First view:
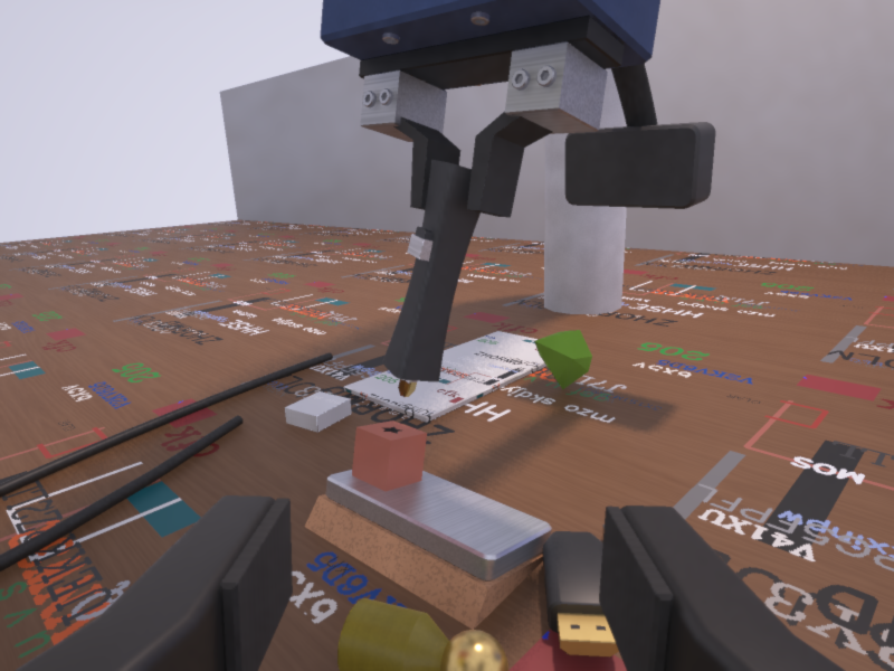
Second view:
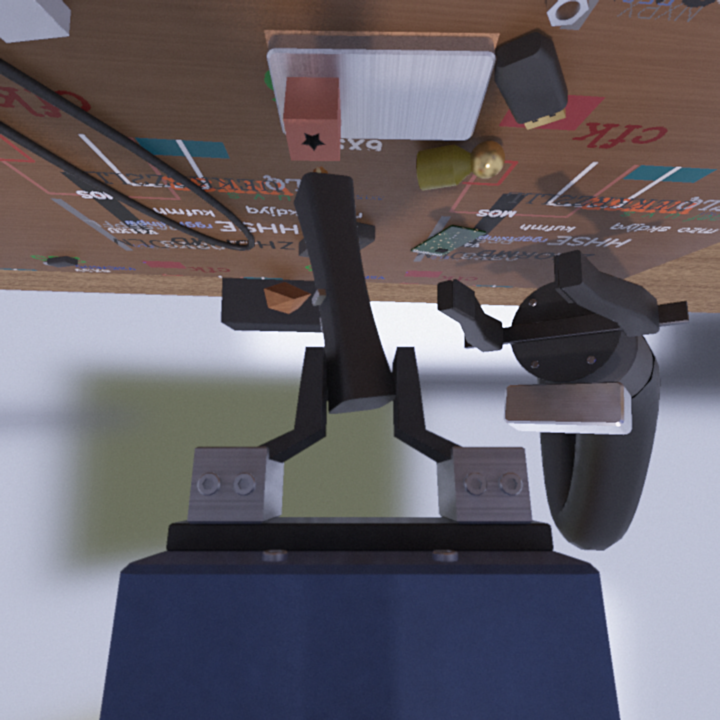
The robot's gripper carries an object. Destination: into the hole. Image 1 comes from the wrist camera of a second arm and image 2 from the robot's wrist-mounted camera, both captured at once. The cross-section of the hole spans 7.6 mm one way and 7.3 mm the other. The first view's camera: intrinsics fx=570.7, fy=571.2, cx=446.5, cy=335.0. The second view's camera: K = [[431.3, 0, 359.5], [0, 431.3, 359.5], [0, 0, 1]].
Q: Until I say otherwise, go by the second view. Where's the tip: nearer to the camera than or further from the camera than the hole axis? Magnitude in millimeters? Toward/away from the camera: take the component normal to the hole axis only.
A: 2 mm nearer
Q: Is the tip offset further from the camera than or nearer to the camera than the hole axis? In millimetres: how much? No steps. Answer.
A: 2 mm nearer
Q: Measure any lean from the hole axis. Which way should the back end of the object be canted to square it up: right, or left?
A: It should be canted left.
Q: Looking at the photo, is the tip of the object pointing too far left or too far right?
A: It's pointing too far left.
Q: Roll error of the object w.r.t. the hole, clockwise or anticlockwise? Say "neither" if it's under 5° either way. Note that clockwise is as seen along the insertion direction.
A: Clockwise
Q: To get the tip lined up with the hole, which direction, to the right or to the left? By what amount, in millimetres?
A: 2 mm left
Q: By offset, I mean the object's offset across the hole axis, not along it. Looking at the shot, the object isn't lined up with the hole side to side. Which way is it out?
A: Right
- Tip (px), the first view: [404, 396]
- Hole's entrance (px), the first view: [391, 430]
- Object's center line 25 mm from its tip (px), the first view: [421, 328]
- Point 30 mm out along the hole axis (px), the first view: [400, 346]
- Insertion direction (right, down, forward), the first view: [-0.11, 0.99, 0.11]
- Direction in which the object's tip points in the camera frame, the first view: [-0.25, 0.94, 0.24]
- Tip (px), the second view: [318, 168]
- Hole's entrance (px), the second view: [312, 141]
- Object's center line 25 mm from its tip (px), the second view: [330, 234]
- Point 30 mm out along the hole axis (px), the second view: [307, 217]
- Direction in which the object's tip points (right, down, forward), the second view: [-0.18, -0.94, 0.28]
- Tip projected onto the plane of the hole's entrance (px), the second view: [320, 137]
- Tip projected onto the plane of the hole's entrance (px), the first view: [400, 431]
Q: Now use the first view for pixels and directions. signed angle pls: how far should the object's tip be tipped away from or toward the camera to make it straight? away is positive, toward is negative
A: -9°
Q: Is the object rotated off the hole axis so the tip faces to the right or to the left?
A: Left
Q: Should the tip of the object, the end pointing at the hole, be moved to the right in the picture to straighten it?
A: Yes
